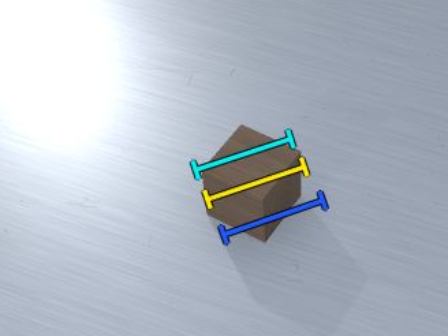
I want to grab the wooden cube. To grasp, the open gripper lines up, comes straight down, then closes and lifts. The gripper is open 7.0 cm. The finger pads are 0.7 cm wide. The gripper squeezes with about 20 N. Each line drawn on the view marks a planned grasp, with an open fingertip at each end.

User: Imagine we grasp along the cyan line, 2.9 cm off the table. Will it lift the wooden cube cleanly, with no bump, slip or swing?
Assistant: No.
